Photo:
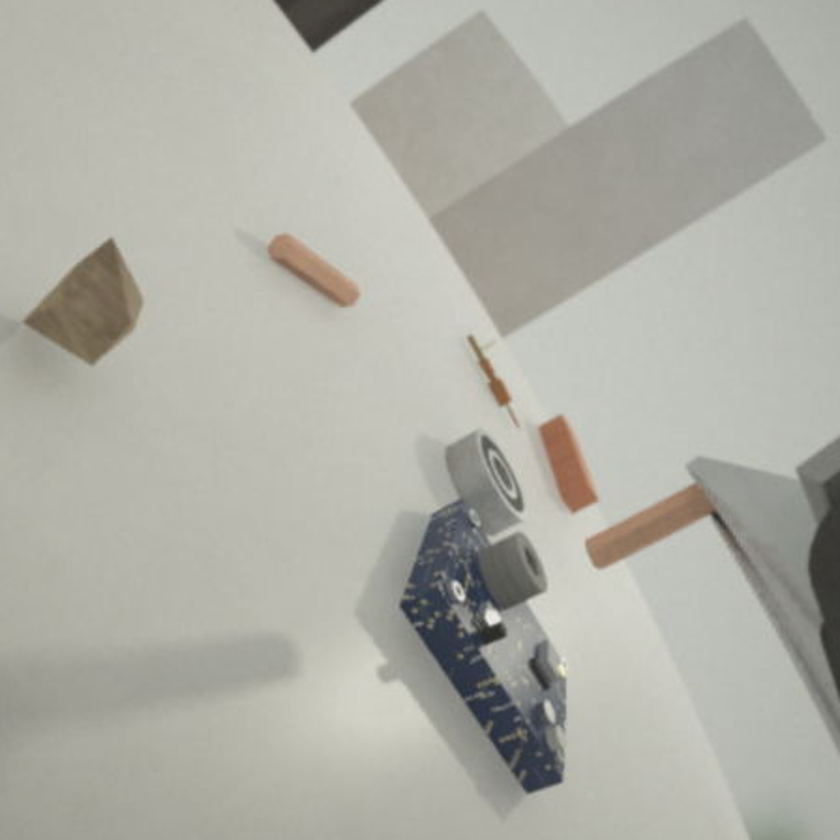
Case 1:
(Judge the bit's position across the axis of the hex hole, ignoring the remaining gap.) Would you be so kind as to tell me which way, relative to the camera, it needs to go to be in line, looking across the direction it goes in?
Away from the camera
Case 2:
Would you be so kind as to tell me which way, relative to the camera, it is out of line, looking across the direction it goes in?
Toward the camera
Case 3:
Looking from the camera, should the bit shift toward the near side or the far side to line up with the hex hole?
Far side
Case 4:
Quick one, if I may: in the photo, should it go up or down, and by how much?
Up, 5.7 mm
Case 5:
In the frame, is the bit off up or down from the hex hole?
down
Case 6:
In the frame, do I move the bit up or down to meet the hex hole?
up
